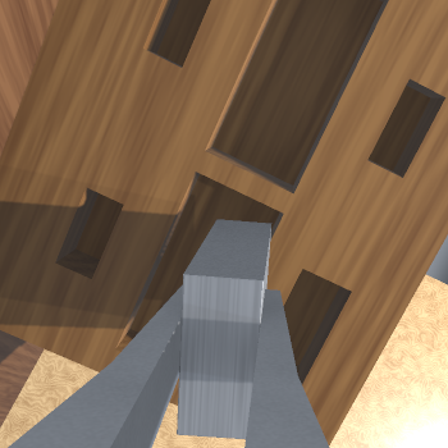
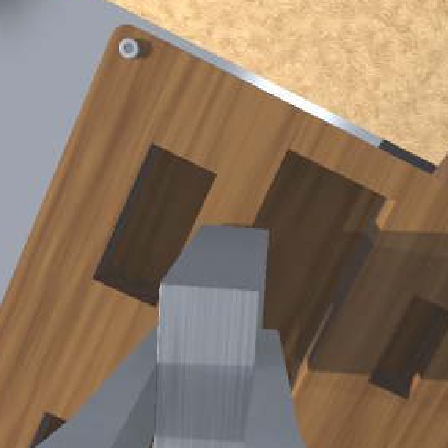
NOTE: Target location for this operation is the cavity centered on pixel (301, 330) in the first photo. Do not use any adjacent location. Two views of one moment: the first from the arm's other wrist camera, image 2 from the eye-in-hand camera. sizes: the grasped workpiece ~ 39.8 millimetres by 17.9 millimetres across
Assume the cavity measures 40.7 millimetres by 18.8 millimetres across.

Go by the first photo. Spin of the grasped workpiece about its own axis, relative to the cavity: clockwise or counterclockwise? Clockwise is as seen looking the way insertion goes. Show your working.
Across its tip, its midline runs from (214, 277) to (267, 281)
Matched to the cavity, that would run from (216, 267) to (264, 290)
So it's rolled about 21° counterclockwise
Final answer: Counterclockwise

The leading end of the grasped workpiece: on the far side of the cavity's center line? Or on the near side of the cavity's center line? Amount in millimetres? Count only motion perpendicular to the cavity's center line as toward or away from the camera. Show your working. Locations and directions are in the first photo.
The first photo: tip at (240, 279), cavity at (301, 330)
The second photo: tip at (230, 298), cavity at (153, 227)
Let g be the gap along the axis, d the offset away from the first photo's camera, and s the offset to the right in the first photo
s ≈ -22.0 mm
In the first photo it looks -18.2 mm out along the axis: 0.38 g + 0.92 d + 0.13 s = -18.2
In the second photo it looks -1.4 mm out along the axis: 0.25 g - 0.71 d + 0.65 s = -1.4
Solving: g = 2.0 mm, d = -17.5 mm
Final answer: 17.5 mm to the near side

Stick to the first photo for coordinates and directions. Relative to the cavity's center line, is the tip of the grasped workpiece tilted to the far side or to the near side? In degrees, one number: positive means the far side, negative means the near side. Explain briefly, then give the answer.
Tip at (240, 279)
50 mm back along its center line: (225, 337)
If it were straight, that would be at (225, 337)
The difference has a component of 0.0 px to the far side
At about 3.69 px/mm, that's 0.0 / 3.69 = 0.0 mm
Its tail end leans asin(0.0 / 50) = 0° that way
Final answer: 0
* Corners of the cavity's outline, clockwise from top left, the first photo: (302, 268), (352, 291), (299, 389), (251, 368)
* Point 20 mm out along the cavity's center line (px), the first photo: (302, 354)
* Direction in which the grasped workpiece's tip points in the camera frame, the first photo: [-0.01, -0.23, 0.97]
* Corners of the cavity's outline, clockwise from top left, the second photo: (151, 142), (217, 174), (155, 307), (92, 278)
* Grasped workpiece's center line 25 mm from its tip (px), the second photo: (222, 326)
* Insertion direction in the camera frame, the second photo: [-0.01, -0.23, 0.97]
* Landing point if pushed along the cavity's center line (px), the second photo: (231, 296)
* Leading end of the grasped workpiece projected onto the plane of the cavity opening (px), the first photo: (241, 277)

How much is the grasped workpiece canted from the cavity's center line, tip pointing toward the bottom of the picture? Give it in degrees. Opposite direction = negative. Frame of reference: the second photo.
0
